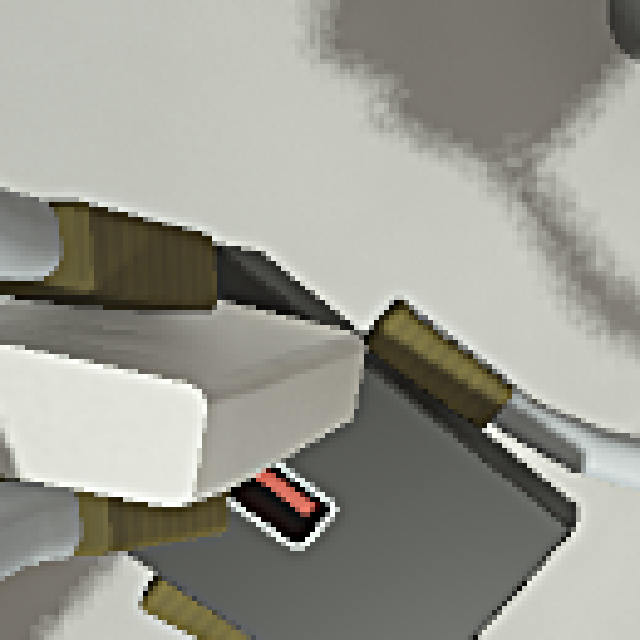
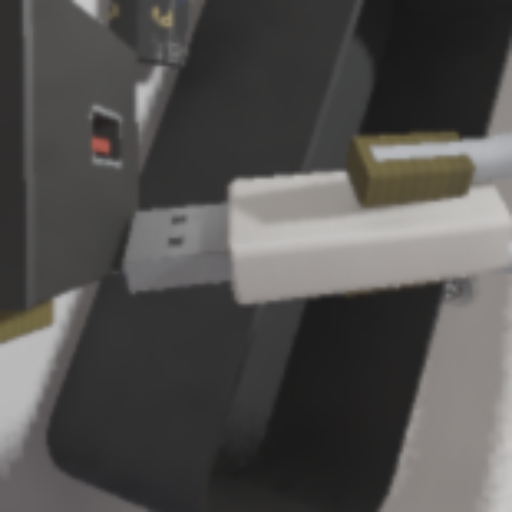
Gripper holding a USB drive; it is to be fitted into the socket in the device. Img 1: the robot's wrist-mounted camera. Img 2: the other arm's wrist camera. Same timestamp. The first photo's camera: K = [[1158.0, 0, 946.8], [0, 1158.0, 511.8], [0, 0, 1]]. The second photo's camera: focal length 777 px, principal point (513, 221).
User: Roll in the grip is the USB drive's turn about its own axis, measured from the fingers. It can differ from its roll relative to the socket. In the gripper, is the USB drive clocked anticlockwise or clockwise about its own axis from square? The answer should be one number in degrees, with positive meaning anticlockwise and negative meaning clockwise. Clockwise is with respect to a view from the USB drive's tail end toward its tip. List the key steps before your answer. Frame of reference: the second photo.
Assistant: Across its tip, its midline runs from (128, 235) to (135, 265)
Square in the fingers, that would run from (127, 238) to (136, 262)
So it's rolled about 14° clockwise
Final answer: -14
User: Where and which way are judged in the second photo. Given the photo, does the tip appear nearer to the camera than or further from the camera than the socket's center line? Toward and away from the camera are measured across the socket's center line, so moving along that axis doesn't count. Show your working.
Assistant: The second photo: tip at (131, 250), socket at (107, 137)
The first photo: tip at (293, 342), socket at (260, 487)
Let g be the gap along the axis, d the offset away from the second photo's camera, and s the offset downward in the second photo
s ≈ 13.6 mm
In the second photo it looks 2.5 mm out along the axis: 0.98 g + 0.22 d - 0.01 s = 2.5
In the first photo it looks -10.9 mm across the axis (down is positive): -0.94 d - 0.34 s = -10.9
Solving: g = 1.2 mm, d = 6.7 mm
Final answer: Further
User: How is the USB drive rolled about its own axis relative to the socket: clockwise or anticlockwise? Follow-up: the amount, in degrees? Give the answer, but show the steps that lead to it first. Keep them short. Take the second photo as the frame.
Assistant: Across its tip, its midline runs from (128, 235) to (135, 265)
Matched to the socket, that would run from (129, 232) to (134, 268)
So it's rolled about 29° anticlockwise
Final answer: Anticlockwise, 29°
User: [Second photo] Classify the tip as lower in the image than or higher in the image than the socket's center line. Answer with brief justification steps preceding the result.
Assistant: Tip at (131, 250), socket at (107, 137)
Gap along the axis ≈ 1.2 mm
Pushed straight in, it lands at (121, 250)
Its miss has a component of 113.0 px toward the bottom of the picture
Scale that way ≈ 8.33 px/mm
Offset = 113.0 / 8.33 = 13.6 mm
Final answer: Lower
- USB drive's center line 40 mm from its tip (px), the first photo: (95, 401)
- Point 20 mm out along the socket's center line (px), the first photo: (194, 520)
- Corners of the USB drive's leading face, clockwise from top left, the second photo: (134, 211), (141, 240), (129, 293), (121, 262)
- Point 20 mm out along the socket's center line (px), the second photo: (287, 142)
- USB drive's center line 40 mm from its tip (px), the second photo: (446, 217)
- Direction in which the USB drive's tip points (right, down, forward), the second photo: [-0.96, 0.10, -0.26]
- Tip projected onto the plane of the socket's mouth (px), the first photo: (297, 342)
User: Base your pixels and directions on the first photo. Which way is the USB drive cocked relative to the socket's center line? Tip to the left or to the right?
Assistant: Right
